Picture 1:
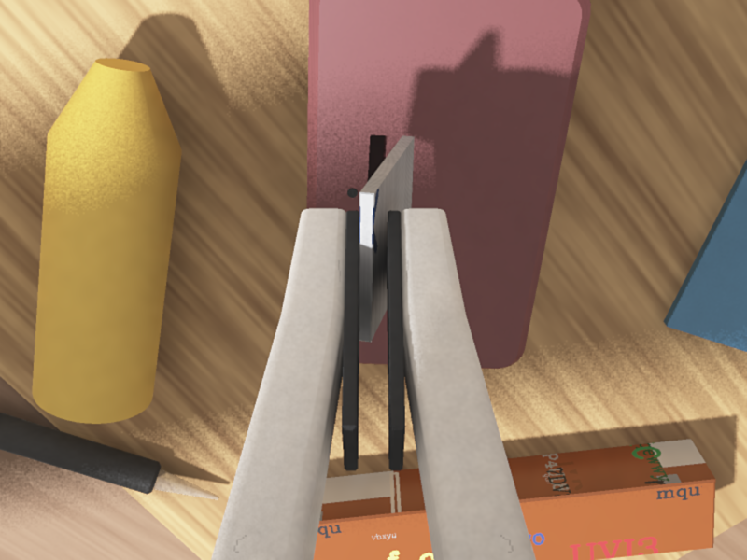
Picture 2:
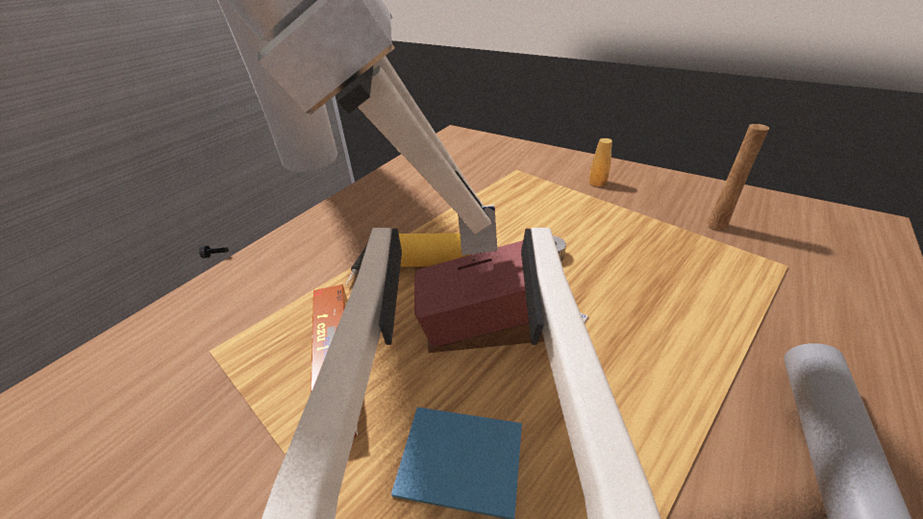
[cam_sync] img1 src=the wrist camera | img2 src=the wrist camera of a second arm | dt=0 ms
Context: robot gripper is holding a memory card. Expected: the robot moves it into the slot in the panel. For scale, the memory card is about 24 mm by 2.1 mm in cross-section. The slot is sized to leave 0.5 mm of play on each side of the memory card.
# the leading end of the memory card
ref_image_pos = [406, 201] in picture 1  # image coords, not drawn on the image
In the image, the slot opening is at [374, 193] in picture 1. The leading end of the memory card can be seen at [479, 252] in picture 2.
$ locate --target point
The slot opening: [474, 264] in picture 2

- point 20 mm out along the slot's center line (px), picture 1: [375, 250]
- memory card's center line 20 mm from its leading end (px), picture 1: [382, 241]
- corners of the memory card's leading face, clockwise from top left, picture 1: [402, 135], [414, 136], [409, 263], [398, 262]
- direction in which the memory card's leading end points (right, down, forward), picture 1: [0.22, -0.40, 0.89]
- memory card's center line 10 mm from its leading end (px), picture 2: [478, 239]
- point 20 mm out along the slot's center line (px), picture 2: [467, 242]
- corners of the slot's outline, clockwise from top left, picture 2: [457, 267], [491, 258], [492, 260], [457, 270]
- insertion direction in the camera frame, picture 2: [0.27, 0.74, 0.62]
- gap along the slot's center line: 12.9 mm
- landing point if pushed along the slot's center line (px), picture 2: [484, 266]
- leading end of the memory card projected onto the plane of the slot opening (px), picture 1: [404, 166]

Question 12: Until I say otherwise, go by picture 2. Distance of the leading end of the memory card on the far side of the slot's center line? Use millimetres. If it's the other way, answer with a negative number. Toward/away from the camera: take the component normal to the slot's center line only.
-5.7

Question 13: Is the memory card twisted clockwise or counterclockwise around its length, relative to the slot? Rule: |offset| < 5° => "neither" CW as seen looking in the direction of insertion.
neither

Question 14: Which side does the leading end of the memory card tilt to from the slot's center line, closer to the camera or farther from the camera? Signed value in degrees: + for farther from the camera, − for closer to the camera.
-13

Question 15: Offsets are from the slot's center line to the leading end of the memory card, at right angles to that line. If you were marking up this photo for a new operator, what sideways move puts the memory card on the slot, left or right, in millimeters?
Left, 5.8 mm

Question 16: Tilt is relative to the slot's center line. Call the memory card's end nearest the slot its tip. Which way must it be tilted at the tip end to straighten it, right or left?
right

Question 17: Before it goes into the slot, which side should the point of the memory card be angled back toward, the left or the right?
It should be angled back toward the right.
